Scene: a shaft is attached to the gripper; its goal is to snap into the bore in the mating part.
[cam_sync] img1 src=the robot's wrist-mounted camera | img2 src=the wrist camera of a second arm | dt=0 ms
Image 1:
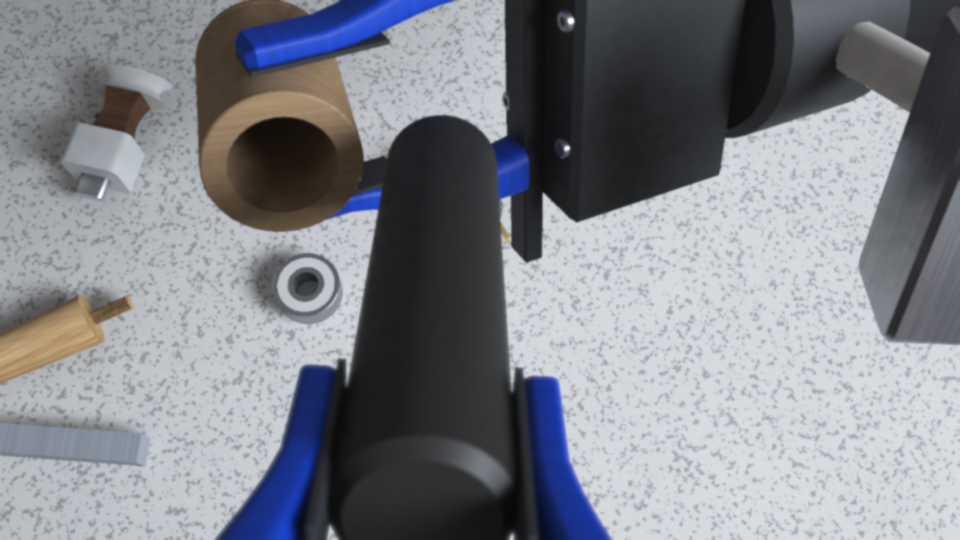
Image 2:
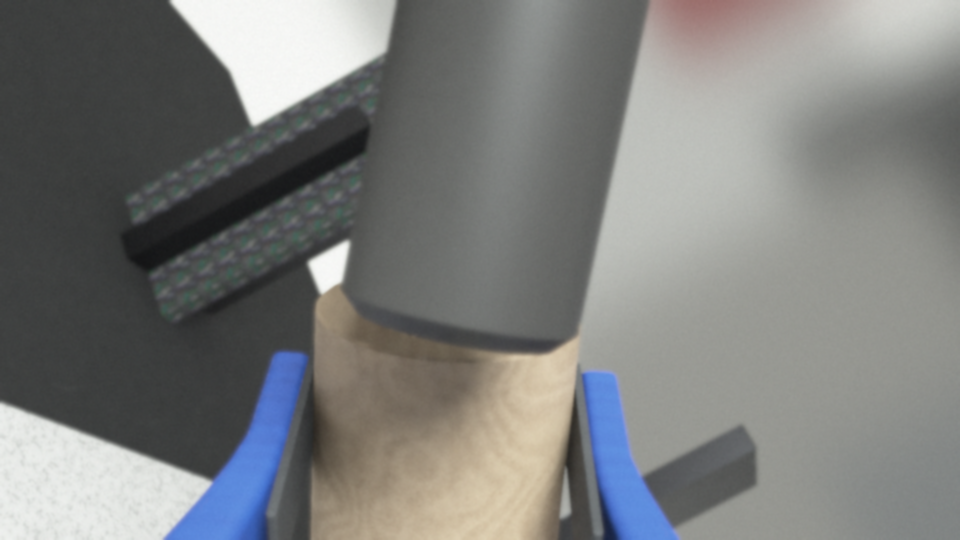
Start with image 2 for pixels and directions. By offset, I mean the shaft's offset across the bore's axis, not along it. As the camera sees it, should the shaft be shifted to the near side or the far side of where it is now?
the far side
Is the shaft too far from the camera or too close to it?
Too close to the camera, by 33.1 mm.
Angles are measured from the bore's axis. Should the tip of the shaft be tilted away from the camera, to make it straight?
Yes
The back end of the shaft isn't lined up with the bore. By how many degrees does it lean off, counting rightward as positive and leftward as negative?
+8°
